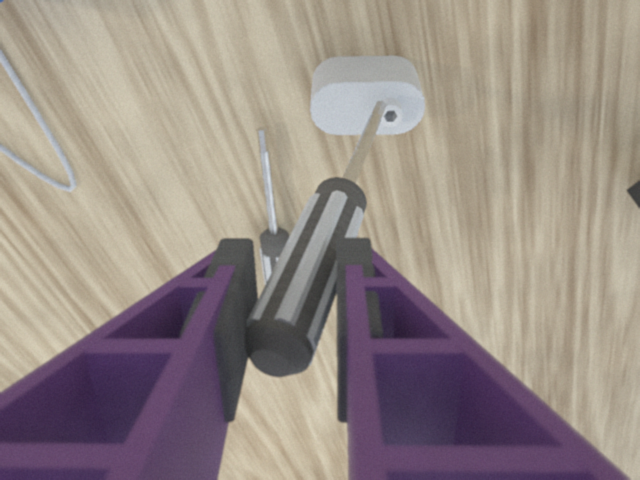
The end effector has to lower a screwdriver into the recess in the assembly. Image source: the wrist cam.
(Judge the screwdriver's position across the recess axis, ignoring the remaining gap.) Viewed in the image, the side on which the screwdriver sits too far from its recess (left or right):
Left

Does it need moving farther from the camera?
Yes.

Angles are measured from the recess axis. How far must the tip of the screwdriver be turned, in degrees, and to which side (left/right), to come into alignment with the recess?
14.2 degrees, left

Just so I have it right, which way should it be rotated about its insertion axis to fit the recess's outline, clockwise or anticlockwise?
Clockwise
